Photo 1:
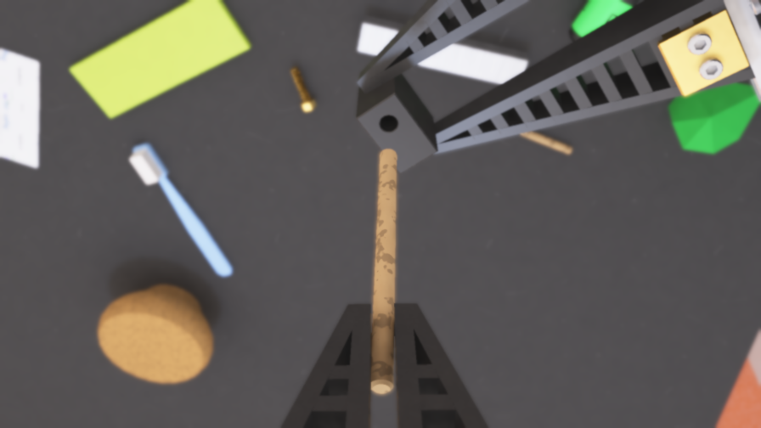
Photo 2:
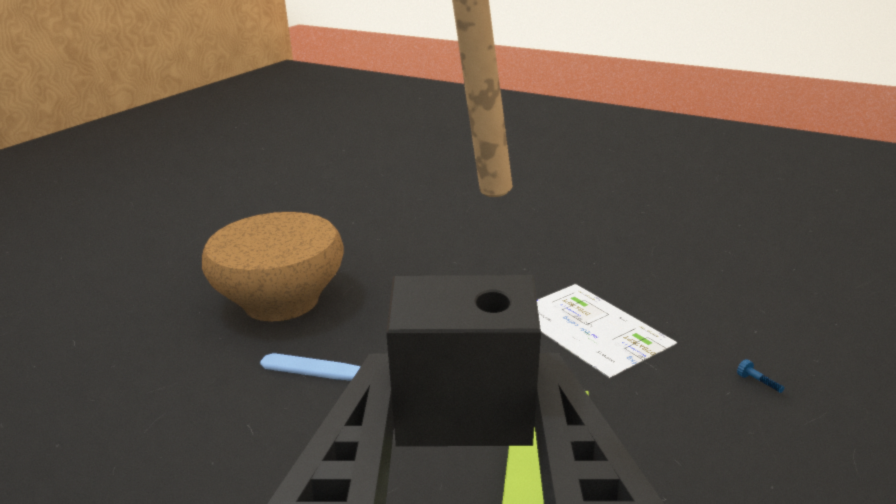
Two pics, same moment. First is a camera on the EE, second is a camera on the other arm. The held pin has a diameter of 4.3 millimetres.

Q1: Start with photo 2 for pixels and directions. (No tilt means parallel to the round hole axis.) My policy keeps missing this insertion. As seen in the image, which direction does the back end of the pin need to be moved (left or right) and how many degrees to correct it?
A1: Right, 8 degrees

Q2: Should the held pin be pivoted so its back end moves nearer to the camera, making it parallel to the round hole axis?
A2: yes

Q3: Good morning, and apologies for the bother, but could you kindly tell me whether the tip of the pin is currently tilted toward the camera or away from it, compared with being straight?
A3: Toward

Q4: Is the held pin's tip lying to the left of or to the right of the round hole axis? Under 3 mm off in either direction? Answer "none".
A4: none

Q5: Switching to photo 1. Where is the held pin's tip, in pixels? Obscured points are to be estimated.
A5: x=388, y=154

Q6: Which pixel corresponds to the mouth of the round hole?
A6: x=388, y=123

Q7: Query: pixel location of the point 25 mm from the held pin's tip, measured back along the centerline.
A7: x=386, y=222

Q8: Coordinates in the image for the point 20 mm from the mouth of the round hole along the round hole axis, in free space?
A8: x=389, y=157

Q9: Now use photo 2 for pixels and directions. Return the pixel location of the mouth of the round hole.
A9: x=493, y=300

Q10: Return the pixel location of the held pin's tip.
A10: x=496, y=192

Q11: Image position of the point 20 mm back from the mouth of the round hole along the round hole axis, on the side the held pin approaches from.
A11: x=495, y=183

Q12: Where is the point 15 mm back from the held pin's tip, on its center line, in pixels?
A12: x=481, y=82

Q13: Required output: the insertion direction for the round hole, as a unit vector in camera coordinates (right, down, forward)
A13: [0.02, 0.82, 0.58]

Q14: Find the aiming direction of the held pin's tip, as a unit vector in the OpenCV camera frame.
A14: [0.15, 0.87, 0.46]

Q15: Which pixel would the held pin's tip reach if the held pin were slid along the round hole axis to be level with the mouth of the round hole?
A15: x=494, y=300

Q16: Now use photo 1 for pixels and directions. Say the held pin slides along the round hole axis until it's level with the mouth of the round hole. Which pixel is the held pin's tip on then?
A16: x=388, y=123
